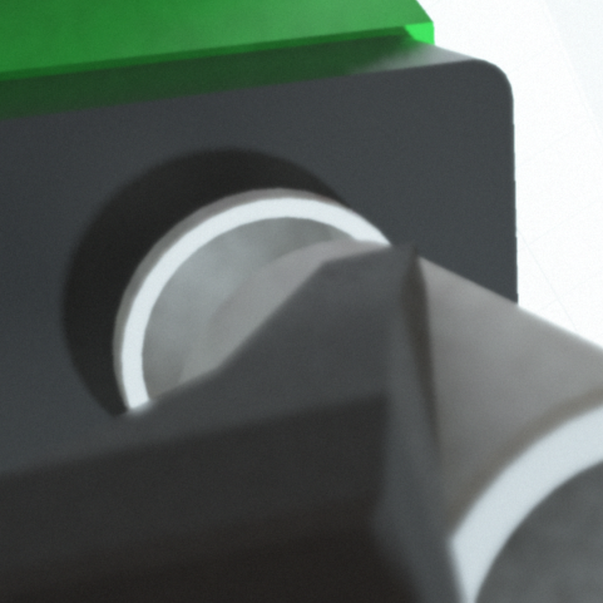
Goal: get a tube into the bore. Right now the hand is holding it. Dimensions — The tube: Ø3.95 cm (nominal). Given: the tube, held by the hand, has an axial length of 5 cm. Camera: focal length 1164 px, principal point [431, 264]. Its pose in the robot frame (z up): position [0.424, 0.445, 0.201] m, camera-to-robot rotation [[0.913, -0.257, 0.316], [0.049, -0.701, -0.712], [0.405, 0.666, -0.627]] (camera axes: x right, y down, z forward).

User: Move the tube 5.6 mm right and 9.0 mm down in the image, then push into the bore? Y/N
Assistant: No. Swing the tube's tail end 6° left, pivoting on its leading end. Then make that move, and guide it straight in.
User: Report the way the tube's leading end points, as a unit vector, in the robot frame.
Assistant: [-0.15, -0.43, -0.89]
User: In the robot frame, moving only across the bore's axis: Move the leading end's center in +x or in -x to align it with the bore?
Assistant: +x
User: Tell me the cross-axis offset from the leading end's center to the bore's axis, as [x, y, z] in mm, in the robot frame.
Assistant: [4.2, -8.8, 4.0]
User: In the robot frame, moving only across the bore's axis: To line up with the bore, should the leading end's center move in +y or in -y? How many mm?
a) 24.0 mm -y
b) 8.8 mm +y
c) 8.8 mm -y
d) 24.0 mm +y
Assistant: c
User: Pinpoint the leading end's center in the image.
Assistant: [334, 402]
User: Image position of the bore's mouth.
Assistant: [276, 346]
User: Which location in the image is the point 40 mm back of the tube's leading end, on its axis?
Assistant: [535, 557]
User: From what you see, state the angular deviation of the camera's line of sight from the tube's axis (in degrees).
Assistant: 35°
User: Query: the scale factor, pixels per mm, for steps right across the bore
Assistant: 6.4
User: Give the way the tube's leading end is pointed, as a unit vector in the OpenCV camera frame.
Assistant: [-0.52, -0.25, 0.82]
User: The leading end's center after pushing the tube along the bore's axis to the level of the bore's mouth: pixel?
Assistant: [237, 296]
